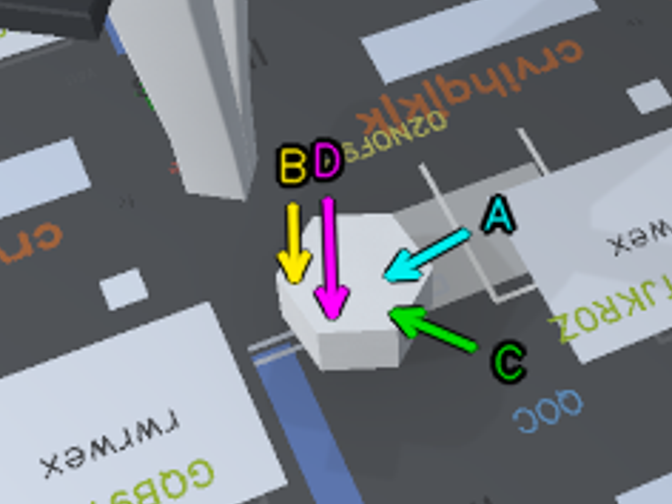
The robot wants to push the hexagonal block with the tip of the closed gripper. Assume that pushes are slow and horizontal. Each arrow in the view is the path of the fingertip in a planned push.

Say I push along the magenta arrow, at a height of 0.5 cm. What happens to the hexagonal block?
It slides, and turns counterclockwise by about 20° (seen from above).
